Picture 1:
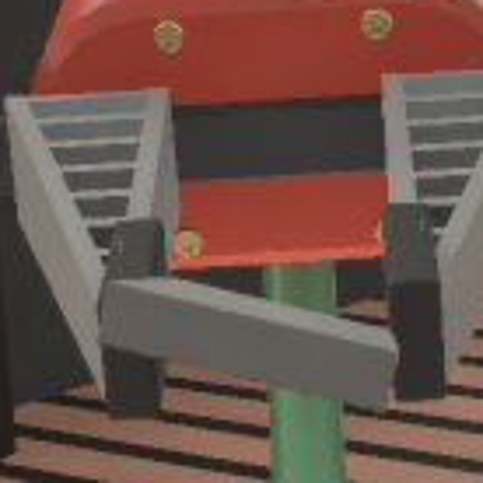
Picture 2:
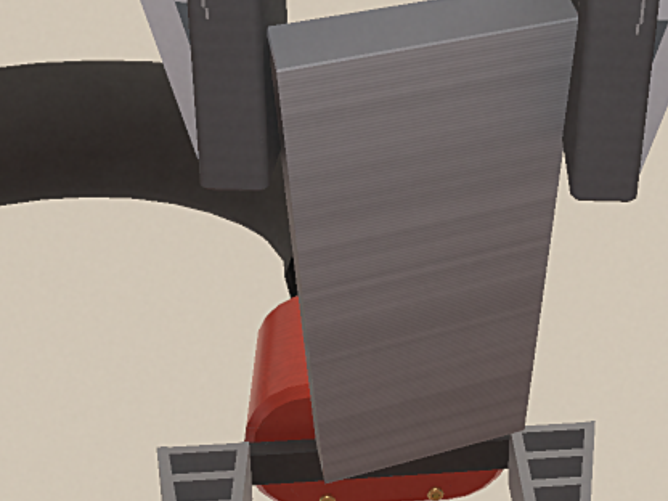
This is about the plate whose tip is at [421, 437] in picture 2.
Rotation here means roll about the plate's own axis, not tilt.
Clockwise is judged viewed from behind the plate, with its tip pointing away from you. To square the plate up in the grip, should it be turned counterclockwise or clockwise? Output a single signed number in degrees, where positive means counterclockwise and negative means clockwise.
-17

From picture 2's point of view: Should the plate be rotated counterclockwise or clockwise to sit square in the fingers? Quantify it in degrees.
clockwise, 17°

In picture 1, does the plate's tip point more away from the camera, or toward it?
toward

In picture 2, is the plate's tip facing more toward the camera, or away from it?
away
